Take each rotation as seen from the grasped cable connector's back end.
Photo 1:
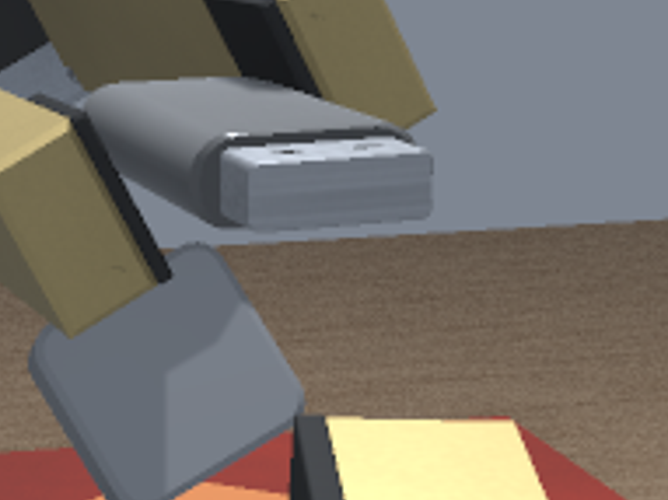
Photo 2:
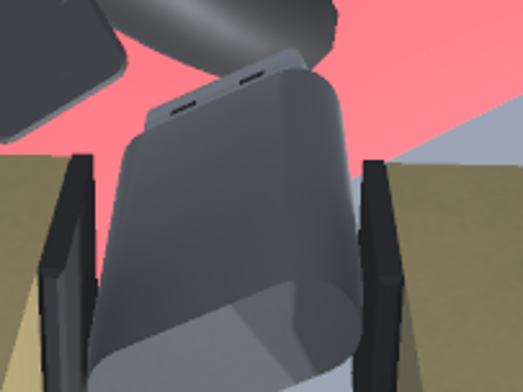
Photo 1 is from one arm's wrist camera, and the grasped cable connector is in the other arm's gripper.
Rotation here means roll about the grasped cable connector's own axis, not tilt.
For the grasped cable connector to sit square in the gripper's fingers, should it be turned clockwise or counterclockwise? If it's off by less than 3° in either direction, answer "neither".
Clockwise
